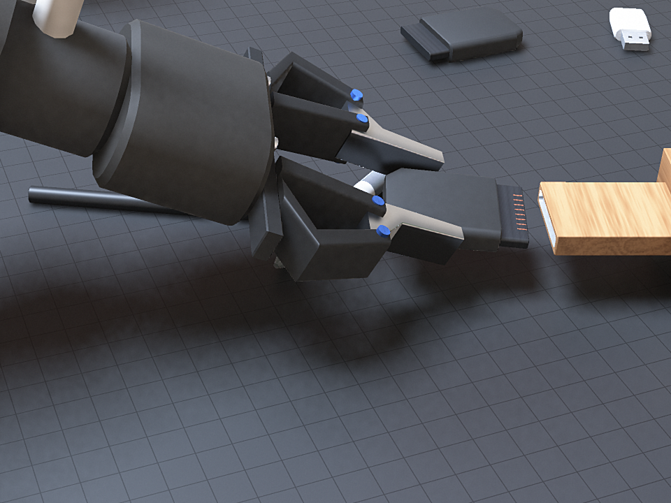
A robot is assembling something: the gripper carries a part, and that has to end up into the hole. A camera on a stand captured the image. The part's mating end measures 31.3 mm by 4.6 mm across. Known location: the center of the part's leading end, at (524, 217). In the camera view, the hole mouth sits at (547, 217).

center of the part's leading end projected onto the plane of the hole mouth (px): (543, 217)
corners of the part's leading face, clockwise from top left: (521, 185), (529, 241), (526, 250), (519, 194)
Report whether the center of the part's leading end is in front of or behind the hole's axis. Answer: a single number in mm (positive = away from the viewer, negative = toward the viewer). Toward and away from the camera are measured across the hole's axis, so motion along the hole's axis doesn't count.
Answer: 5.3
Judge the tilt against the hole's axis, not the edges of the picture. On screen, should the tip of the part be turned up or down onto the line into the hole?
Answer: up
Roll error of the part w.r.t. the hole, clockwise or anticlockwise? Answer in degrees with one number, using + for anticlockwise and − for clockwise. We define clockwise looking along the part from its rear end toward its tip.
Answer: -7
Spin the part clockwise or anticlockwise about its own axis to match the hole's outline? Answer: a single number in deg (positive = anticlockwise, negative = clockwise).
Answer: 7
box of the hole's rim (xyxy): [538, 190, 555, 246]
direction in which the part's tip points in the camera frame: [0.99, 0.10, 0.08]
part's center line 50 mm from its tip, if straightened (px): (390, 217)
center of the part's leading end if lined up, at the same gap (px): (527, 217)
